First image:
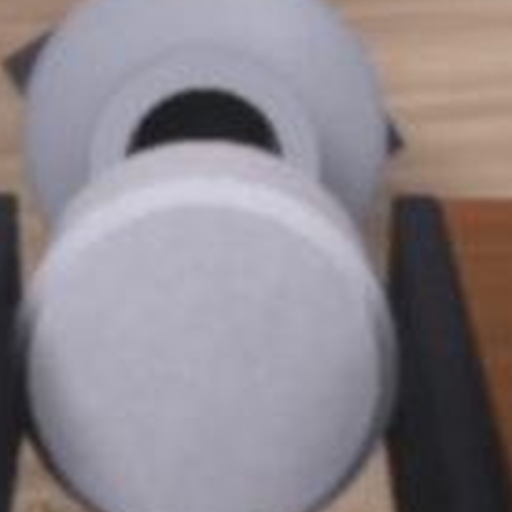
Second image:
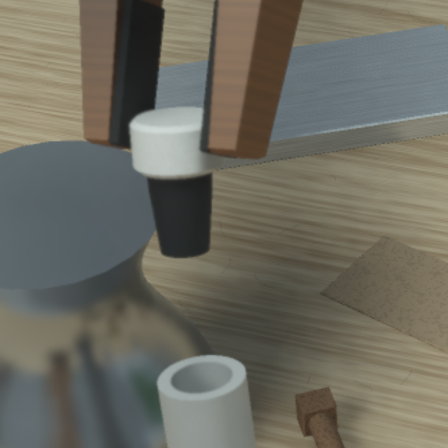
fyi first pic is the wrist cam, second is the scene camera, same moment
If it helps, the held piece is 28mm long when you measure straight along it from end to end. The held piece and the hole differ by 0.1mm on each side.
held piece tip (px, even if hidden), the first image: (204, 223)
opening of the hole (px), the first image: (204, 167)
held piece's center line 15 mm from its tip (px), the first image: (204, 291)
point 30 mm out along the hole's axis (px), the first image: (205, 207)
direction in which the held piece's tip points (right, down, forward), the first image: [0.01, -0.10, 0.99]
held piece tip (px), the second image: (185, 250)
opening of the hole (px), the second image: (201, 377)
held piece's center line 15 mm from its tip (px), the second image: (180, 180)
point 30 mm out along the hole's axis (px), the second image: (182, 251)
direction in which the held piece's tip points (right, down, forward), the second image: [0.05, 0.94, 0.33]
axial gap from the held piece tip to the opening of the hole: 29.8 mm
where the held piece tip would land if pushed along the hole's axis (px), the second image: (204, 375)
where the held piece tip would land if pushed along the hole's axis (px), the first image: (203, 179)
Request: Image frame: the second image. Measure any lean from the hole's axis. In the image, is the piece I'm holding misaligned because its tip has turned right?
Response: No
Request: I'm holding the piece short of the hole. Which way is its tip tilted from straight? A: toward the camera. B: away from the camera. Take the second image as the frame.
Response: A
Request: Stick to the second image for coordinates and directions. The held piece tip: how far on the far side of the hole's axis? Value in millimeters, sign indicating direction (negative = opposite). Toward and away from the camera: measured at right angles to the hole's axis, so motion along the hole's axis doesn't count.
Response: 0.9
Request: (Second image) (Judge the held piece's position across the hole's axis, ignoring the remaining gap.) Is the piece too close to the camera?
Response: No.
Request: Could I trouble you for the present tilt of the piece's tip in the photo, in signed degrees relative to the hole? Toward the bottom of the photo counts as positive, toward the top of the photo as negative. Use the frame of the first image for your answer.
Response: -7.3°
